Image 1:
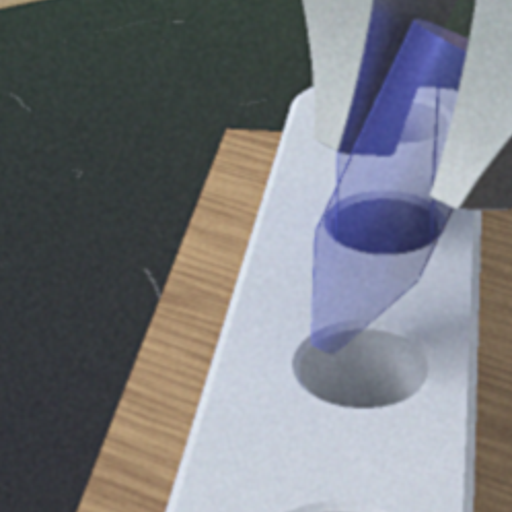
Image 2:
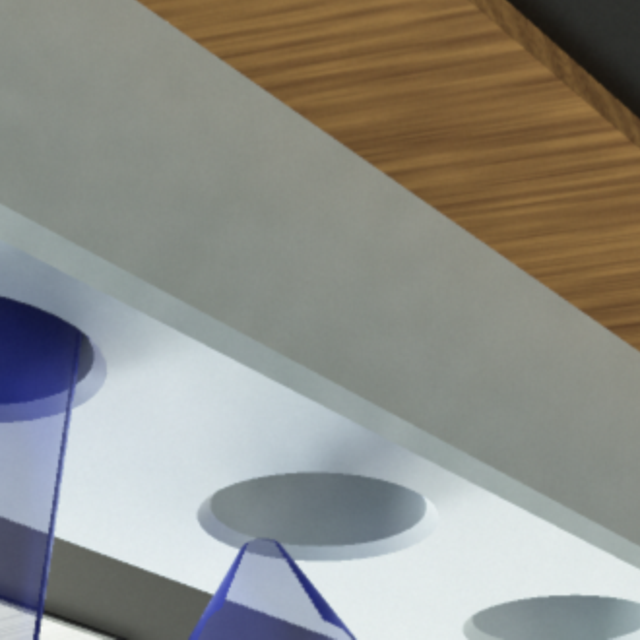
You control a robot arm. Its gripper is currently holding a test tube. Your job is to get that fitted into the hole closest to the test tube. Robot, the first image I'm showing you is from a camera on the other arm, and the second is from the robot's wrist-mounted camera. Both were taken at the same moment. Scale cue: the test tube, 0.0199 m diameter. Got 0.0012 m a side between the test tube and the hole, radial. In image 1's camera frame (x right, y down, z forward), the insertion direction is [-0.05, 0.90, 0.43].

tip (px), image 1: (323, 346)
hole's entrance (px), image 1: (364, 362)
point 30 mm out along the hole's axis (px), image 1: (366, 212)
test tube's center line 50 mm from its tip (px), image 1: (448, 86)
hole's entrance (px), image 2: (318, 519)
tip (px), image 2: (261, 556)
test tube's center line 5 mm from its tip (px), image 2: (263, 592)
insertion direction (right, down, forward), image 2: [0.00, -0.78, 0.62]
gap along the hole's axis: 2 mm
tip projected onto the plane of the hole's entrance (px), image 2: (262, 533)
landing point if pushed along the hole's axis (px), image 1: (323, 357)
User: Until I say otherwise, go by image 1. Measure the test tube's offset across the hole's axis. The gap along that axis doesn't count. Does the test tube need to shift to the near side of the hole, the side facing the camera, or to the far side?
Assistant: near
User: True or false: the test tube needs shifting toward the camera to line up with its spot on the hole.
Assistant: True
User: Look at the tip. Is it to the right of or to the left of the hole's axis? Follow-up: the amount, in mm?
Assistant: left, 7 mm
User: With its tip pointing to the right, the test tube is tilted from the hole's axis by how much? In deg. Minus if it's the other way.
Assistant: -24.3
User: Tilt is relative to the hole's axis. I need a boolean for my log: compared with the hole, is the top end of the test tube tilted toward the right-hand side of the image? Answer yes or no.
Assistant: yes
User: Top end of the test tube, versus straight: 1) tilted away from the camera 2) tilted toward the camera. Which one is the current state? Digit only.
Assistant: 1
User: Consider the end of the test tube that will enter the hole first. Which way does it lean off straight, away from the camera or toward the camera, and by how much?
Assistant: Toward the camera, 15.7°
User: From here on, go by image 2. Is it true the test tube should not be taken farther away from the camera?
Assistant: Yes
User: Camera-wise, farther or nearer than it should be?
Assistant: Farther
